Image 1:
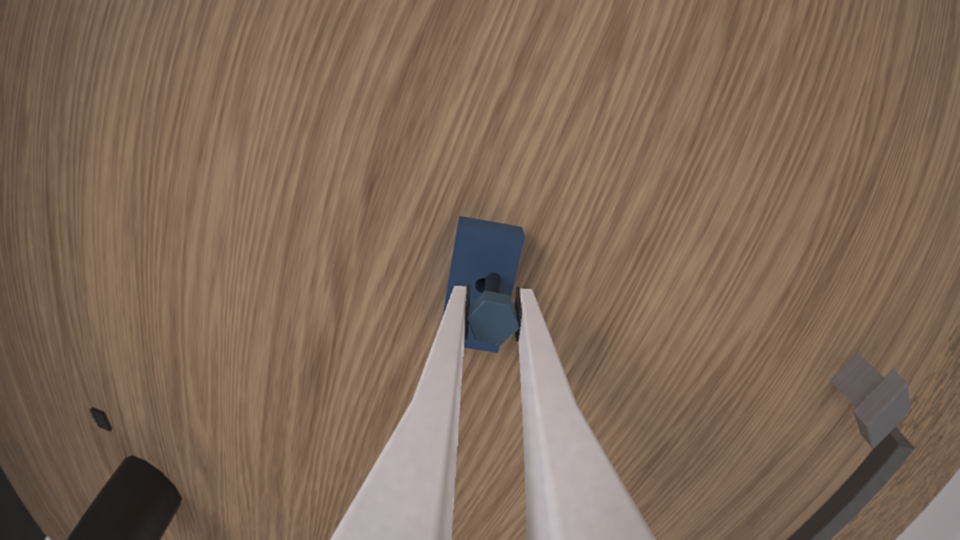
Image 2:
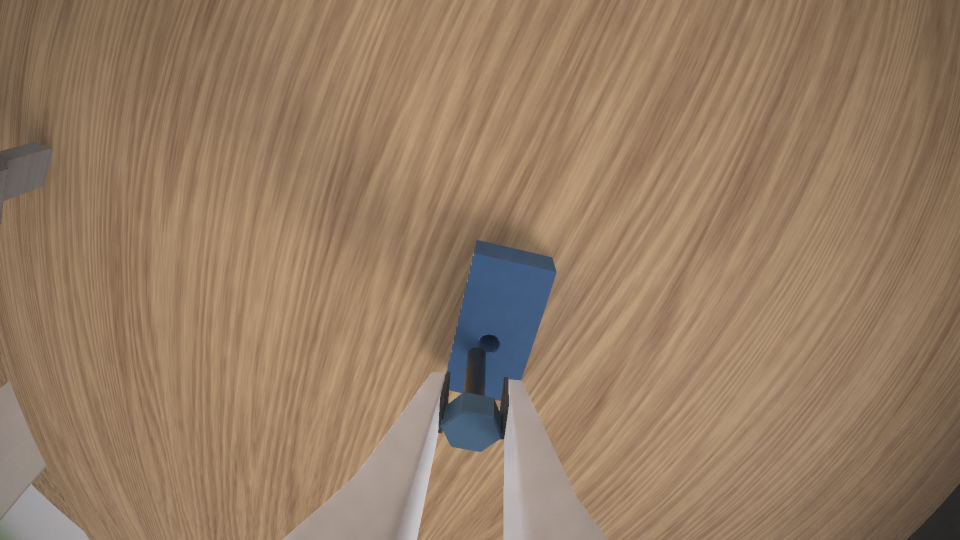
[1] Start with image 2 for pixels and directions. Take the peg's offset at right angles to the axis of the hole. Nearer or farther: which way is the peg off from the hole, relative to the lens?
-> Farther
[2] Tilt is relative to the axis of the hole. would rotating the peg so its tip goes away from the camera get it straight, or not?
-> yes
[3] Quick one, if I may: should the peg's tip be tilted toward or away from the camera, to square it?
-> Away
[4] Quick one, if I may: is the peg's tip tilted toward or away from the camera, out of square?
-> Toward
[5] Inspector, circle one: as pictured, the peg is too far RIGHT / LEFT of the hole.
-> Left
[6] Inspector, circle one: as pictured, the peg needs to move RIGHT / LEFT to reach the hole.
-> Right
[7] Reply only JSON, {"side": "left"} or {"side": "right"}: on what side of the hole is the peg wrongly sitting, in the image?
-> {"side": "left"}
